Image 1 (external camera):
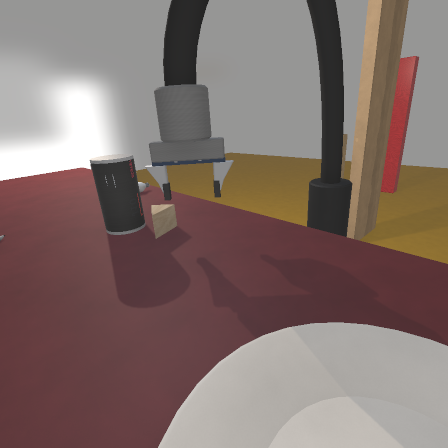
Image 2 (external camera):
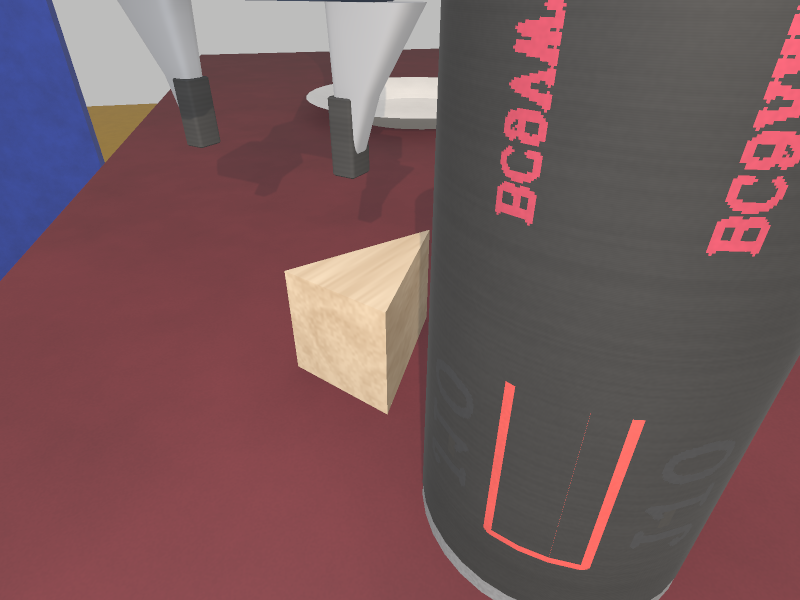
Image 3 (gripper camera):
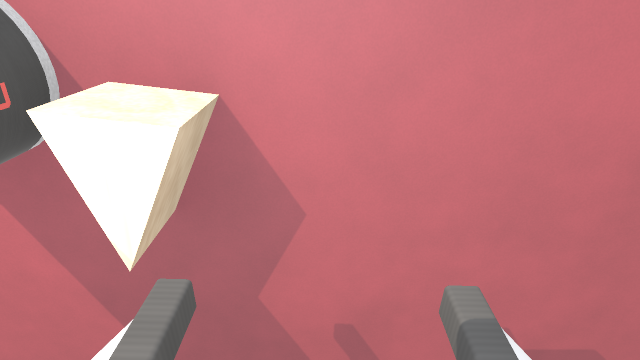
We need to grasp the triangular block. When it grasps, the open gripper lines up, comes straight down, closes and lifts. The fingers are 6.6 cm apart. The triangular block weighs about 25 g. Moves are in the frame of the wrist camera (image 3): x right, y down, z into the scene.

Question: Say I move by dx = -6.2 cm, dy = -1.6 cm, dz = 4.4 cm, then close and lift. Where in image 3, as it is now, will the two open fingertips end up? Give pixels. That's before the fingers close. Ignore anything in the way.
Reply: [78, 216] and [245, 220]

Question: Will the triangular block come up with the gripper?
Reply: Yes
